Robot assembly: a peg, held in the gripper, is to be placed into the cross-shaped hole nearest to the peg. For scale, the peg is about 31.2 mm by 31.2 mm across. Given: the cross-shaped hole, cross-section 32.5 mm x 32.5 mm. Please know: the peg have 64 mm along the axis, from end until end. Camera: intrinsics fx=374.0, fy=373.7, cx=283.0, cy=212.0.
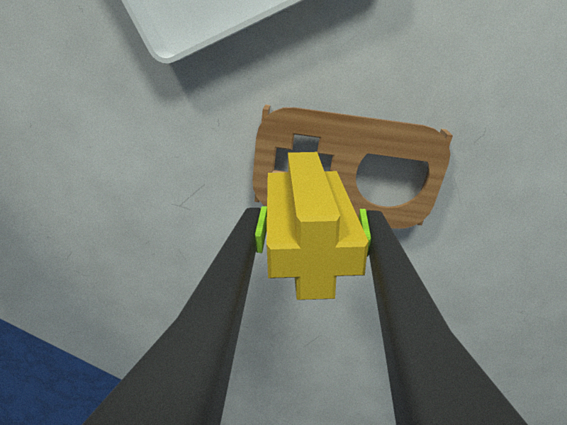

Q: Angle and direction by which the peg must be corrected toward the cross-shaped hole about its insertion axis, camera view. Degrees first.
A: 7.6° clockwise
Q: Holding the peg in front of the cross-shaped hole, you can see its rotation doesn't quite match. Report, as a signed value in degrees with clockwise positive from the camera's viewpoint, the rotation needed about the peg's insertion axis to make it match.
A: +7.6 degrees
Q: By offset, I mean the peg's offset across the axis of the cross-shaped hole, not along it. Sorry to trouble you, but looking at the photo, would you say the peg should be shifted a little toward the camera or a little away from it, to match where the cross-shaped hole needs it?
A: away
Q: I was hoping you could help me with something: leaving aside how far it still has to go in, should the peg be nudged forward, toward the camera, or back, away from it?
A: back
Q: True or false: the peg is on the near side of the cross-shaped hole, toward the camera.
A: True
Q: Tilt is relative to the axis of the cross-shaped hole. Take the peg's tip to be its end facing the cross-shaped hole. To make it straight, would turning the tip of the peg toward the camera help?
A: Yes
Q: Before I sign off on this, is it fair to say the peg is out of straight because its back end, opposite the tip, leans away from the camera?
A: No
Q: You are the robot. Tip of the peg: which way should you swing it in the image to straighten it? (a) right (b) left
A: a
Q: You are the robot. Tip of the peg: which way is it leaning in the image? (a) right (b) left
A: b
